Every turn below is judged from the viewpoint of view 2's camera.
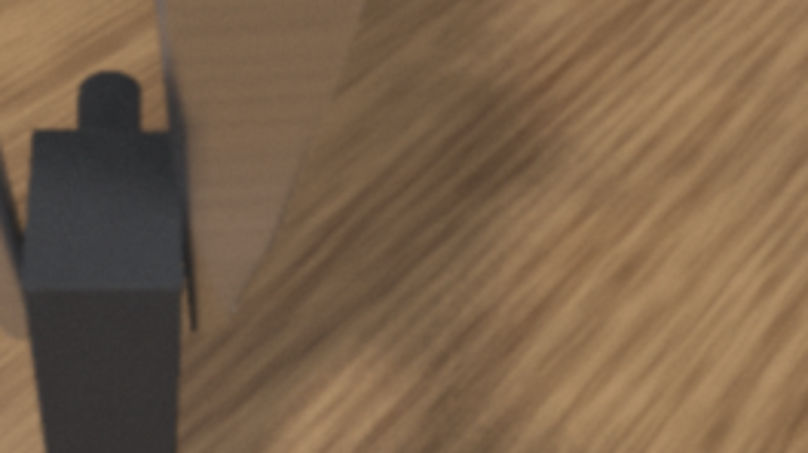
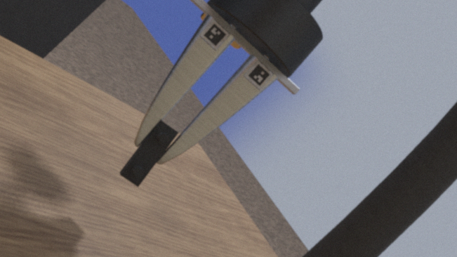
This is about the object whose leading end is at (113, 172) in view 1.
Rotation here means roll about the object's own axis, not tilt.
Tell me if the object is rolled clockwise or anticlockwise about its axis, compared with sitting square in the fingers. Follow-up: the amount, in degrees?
anticlockwise, 5°
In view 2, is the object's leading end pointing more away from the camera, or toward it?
toward
